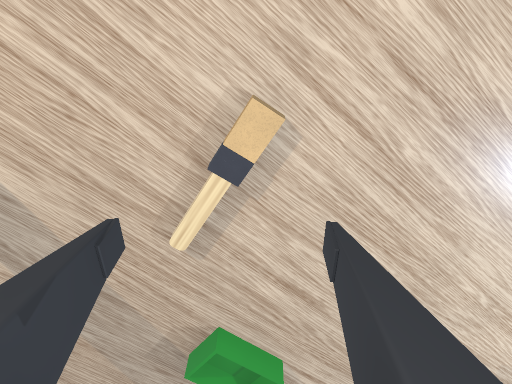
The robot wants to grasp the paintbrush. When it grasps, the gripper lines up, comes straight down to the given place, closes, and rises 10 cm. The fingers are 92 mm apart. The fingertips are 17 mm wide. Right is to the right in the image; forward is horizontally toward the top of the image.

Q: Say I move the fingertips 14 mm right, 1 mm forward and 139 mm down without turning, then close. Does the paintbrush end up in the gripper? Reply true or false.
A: true

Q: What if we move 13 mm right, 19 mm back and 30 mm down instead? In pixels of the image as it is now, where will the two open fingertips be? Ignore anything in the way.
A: [172, 229] and [336, 231]

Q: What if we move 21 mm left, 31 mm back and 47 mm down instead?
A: [127, 229] and [273, 232]

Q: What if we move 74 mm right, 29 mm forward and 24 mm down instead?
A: [283, 155] and [478, 157]

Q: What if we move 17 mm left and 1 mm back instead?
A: [85, 234] and [285, 237]

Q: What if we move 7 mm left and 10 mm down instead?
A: [115, 220] and [305, 223]

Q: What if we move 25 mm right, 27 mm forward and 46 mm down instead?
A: [190, 141] and [361, 143]

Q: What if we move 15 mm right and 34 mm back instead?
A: [164, 288] and [347, 292]

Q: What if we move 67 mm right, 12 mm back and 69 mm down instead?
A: [267, 187] and [408, 189]
